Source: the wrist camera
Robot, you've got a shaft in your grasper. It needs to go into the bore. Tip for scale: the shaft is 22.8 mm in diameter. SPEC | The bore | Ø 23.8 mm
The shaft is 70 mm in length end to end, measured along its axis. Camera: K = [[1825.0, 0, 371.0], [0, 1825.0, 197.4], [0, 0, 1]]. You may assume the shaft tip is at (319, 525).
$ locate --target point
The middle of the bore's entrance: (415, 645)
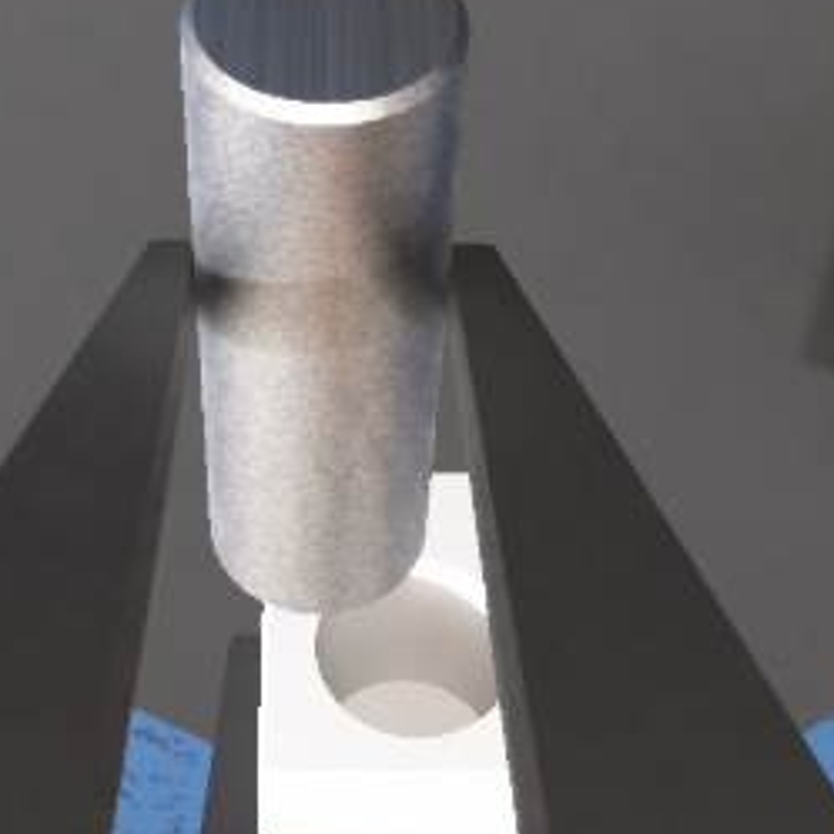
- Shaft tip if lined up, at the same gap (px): (427, 509)
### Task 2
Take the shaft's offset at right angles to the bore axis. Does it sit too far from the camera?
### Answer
No.
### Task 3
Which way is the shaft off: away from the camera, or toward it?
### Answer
toward
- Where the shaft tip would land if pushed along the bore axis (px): (317, 661)
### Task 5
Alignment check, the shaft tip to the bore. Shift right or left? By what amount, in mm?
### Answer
Right, 11 mm
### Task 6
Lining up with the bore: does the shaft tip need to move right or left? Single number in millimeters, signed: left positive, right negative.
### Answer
-11
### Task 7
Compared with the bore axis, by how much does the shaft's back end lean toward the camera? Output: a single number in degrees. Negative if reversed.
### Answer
0
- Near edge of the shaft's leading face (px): (312, 611)
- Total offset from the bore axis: 12 mm
